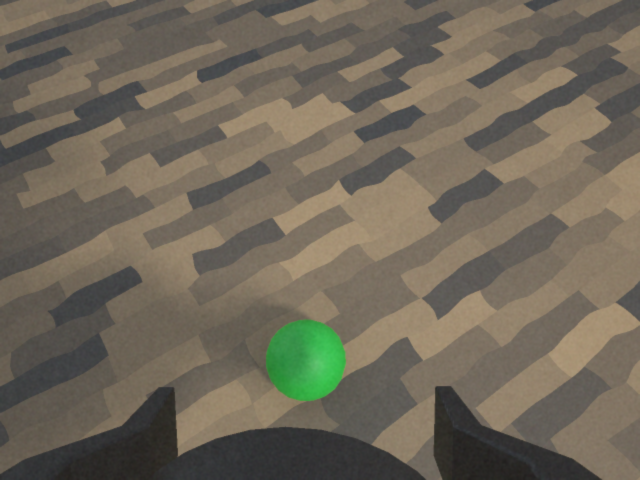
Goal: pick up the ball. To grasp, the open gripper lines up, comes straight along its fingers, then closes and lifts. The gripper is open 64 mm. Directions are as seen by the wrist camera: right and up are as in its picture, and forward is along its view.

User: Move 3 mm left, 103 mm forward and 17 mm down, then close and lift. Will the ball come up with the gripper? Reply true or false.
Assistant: true

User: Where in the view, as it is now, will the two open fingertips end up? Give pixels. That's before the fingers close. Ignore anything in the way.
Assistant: (231, 380) and (376, 380)

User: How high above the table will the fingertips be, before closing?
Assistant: 13 mm
